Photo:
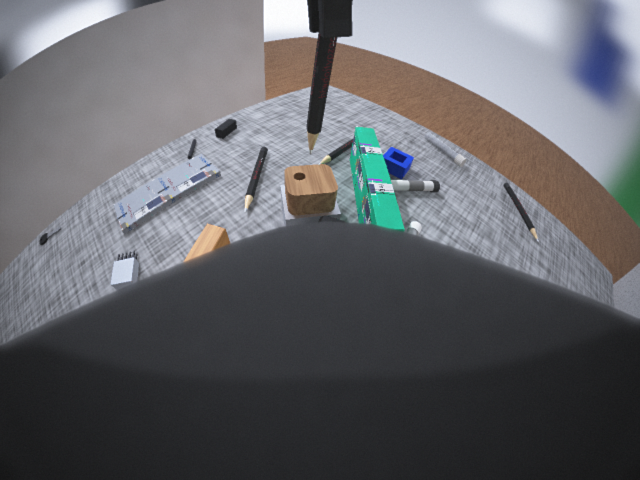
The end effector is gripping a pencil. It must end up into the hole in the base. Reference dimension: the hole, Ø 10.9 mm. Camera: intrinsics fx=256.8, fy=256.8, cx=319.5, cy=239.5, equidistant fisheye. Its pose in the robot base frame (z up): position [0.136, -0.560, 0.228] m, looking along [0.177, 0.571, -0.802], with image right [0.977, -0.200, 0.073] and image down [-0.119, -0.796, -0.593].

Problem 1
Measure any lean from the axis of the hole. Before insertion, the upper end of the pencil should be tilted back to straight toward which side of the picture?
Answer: Left
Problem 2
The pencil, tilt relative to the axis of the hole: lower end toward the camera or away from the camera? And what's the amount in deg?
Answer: away, 8 deg
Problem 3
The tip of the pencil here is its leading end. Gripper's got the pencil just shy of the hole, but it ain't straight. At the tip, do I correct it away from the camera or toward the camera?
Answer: Toward
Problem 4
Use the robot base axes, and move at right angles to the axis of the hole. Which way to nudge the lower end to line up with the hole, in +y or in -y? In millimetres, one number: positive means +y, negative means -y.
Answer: +24.4
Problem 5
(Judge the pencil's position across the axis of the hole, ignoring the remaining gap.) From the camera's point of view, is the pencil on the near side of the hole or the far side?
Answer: The near side.
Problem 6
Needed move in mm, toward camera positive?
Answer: -23.4 mm
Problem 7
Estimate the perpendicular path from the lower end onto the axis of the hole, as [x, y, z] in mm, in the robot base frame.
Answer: [-3.4, 24.4, 0.0]
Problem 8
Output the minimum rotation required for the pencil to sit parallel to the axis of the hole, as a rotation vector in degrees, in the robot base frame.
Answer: [-8, -1, 0]
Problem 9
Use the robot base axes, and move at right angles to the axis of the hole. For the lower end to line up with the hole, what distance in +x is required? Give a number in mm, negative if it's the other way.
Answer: -3.4
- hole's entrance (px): (299, 176)
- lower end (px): (310, 154)
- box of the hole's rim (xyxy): [293, 172, 305, 180]
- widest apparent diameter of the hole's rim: 12 px
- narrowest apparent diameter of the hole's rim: 8 px
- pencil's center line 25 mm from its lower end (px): (314, 126)
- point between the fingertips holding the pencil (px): (329, 33)
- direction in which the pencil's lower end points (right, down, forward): [-0.12, 0.47, 0.87]
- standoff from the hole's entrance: 40.3 mm
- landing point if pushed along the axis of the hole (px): (307, 194)
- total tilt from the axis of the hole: 8 deg
